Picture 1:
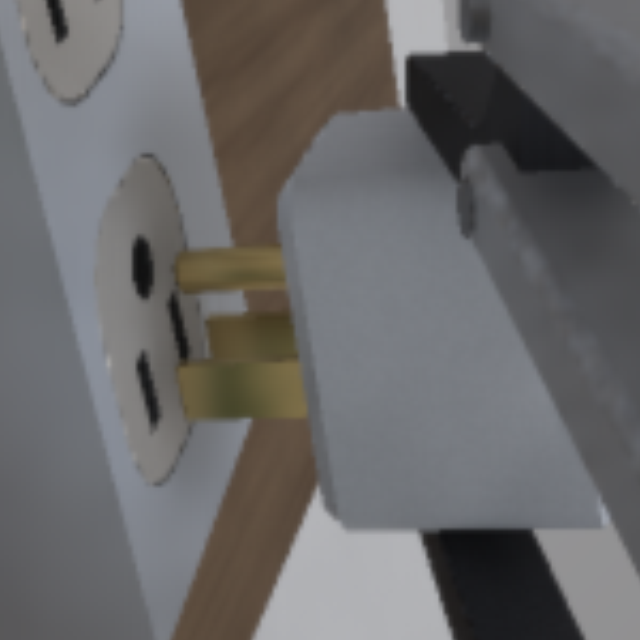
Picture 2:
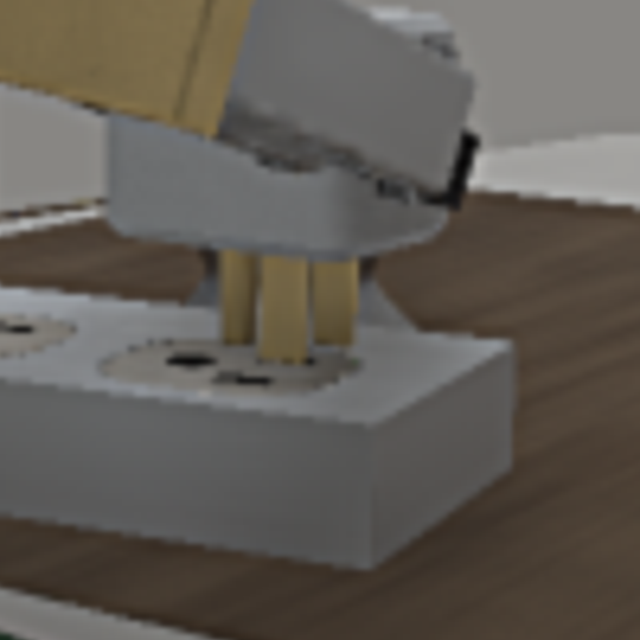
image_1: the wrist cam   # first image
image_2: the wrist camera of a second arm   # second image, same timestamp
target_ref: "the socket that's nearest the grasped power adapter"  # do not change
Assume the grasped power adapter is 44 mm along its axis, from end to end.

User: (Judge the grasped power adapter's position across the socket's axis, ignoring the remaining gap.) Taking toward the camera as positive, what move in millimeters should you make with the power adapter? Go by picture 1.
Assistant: 6.5 mm

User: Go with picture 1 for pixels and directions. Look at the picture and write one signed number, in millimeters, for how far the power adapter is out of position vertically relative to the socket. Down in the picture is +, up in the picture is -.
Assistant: +0.8 mm

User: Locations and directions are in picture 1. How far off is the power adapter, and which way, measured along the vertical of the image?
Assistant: 0.8 mm toward the bottom
